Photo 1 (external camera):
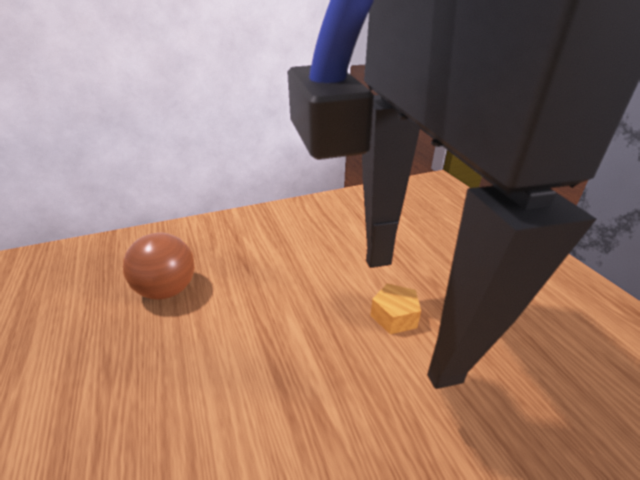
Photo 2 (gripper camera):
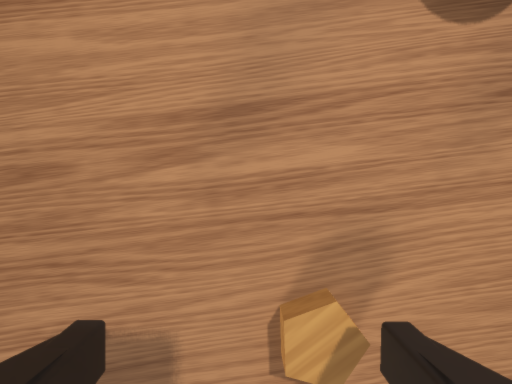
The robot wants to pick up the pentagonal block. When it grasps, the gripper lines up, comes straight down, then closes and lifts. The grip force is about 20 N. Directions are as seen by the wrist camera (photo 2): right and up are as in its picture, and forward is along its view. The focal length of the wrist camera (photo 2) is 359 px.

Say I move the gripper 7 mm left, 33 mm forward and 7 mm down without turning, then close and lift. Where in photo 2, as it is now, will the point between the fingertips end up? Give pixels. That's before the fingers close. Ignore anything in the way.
(230, 328)

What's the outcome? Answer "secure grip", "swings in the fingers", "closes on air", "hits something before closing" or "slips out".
hits something before closing
